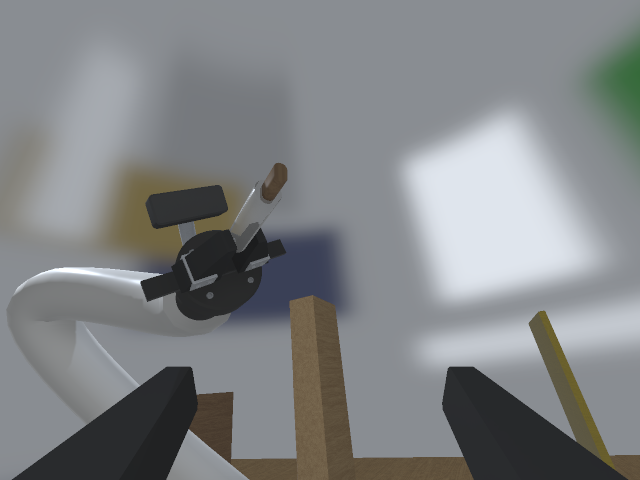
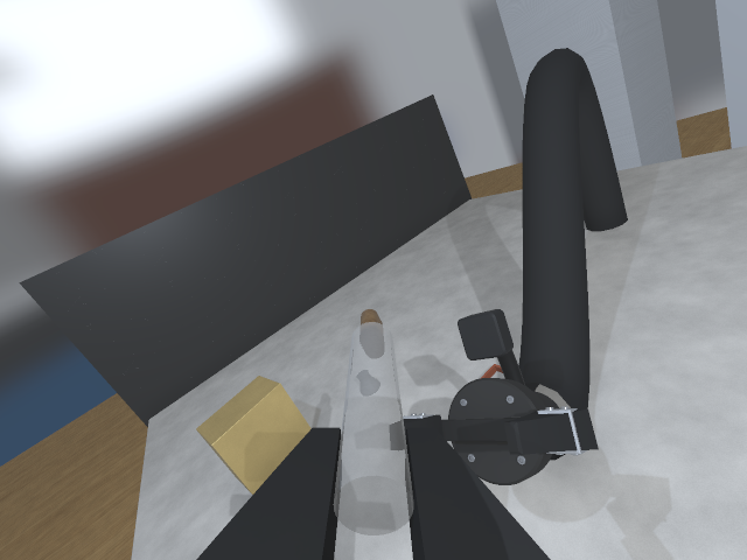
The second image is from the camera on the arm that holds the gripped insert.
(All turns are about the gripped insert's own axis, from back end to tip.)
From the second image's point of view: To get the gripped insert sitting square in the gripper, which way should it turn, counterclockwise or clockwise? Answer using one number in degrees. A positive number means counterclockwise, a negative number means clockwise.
-25.5

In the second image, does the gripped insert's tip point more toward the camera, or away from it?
away

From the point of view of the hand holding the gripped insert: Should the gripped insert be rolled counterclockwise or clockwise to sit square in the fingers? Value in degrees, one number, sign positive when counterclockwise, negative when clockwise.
-25.5

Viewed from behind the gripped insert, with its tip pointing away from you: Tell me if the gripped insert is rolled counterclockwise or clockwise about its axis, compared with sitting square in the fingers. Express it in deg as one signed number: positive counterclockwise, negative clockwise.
25.5

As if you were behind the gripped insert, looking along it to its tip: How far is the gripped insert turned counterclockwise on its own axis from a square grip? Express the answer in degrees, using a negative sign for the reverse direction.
25.5
